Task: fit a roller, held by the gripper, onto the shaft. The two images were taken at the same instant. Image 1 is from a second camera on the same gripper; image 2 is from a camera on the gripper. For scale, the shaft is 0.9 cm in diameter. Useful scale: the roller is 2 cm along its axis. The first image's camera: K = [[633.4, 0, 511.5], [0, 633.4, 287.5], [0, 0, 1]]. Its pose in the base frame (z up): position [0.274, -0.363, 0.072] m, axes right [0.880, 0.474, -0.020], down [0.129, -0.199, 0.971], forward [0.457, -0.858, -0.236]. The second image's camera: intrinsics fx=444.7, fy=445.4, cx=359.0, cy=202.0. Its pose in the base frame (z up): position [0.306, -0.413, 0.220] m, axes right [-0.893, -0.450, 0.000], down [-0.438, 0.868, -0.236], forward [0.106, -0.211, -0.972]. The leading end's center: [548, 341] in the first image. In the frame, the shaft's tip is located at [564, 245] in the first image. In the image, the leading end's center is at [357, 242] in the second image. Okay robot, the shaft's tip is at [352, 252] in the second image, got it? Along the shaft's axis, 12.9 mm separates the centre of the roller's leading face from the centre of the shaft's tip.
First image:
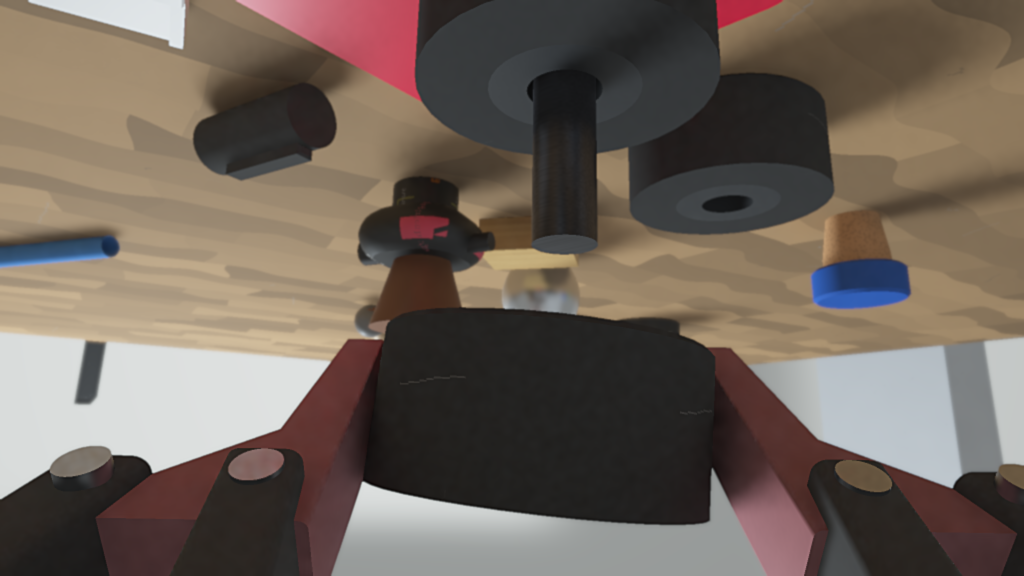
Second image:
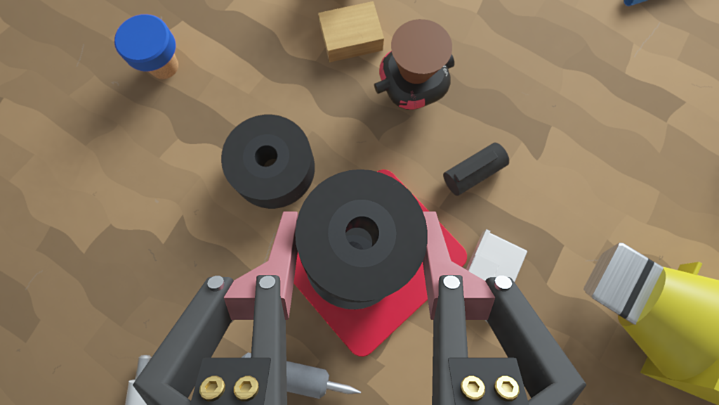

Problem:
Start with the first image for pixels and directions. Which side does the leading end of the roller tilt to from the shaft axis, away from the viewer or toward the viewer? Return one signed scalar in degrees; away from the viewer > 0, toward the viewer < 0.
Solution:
0
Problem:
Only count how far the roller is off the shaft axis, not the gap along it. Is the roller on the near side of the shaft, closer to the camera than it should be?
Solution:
No
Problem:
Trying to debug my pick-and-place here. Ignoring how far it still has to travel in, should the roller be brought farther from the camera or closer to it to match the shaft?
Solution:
Closer
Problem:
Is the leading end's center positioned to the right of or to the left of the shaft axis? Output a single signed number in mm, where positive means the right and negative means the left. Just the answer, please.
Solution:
-2
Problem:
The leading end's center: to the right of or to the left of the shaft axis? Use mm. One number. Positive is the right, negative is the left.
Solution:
-2
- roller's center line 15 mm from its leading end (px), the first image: [537, 457]
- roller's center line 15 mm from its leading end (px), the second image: [361, 235]
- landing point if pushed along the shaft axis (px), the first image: [548, 249]
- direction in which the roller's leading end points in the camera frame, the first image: [0.11, -0.97, 0.23]
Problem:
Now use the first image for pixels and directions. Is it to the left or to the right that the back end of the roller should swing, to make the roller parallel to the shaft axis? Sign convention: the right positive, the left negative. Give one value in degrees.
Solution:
5
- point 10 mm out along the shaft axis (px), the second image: [352, 249]
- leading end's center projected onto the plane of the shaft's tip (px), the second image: [357, 247]
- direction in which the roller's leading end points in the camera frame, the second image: [-0.09, 0.24, 0.97]
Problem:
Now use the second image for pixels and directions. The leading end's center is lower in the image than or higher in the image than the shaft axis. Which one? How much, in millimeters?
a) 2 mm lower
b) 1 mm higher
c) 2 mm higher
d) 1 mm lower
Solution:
c
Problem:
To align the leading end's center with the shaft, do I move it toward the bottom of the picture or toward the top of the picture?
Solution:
down
